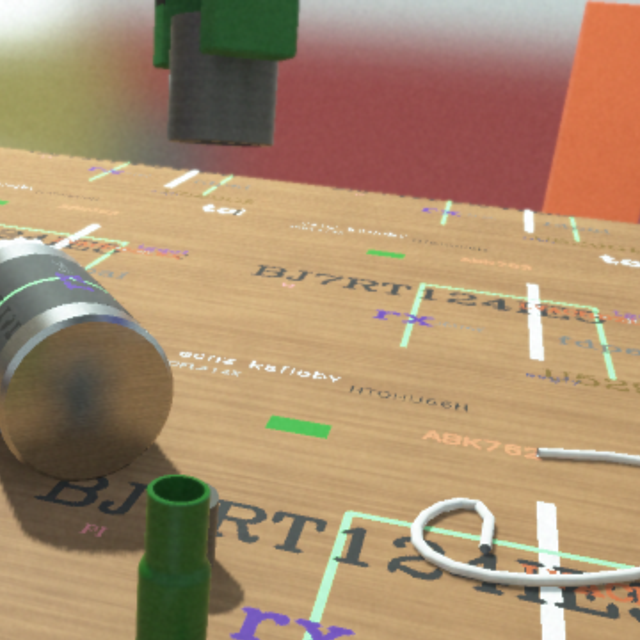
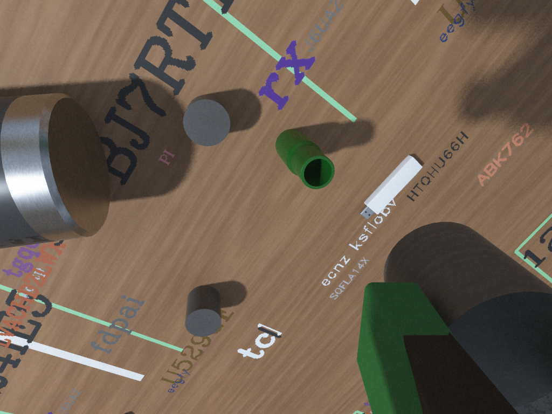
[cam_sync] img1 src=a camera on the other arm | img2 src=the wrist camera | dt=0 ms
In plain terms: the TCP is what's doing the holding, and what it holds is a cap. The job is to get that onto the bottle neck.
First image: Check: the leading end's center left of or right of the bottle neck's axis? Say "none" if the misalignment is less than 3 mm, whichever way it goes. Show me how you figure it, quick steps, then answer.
Leading end at (220, 143), bottle neck at (179, 489)
Gap along the axis ≈ 82.4 mm
Pushed straight on, it lands at (198, 487)
Its miss has a component of 19.4 px right
Scale that way ≈ 4.07 px/mm
Offset = 19.4 / 4.07 = 4.8 mm
Final answer: right
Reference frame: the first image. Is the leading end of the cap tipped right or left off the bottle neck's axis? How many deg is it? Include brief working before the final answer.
Leading end at (220, 143)
10 mm back along its center line: (222, 93)
If it were straight, that would be at (223, 93)
The difference has a component of 0.6 px left
At about 4.86 px/mm, that's 0.6 / 4.86 = 0.1 mm
Its tail end leans asin(0.1 / 10) = 1° that way, so its leading end points right
Final answer: right, 1°
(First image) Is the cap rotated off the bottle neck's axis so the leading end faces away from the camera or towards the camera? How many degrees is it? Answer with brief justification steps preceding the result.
If it were straight, the cap would be seen about 81° from end-on
It's seen about 92° from end-on
Its tail end leans 92 - 81 = 11° away from the camera, so its leading end points towards the camera
Final answer: towards, 11°
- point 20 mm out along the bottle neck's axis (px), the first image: (182, 415)
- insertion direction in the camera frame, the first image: [-0.06, 0.90, 0.43]
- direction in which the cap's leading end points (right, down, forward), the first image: [-0.05, 0.97, 0.25]
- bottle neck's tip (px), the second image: (318, 172)
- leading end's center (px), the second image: (435, 268)
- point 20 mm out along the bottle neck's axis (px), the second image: (333, 188)
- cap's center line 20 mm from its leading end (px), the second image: (493, 336)
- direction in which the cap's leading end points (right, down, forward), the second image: [0.00, -0.36, 0.93]
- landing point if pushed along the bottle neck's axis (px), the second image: (319, 162)
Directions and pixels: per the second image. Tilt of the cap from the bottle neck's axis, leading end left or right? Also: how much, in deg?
right, 10°
